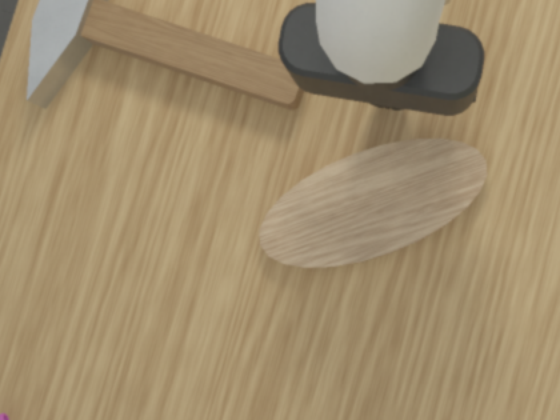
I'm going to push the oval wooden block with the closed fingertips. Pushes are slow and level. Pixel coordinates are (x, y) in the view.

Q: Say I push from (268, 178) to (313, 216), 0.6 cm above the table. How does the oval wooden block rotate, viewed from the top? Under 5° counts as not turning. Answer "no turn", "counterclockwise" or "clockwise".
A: counterclockwise
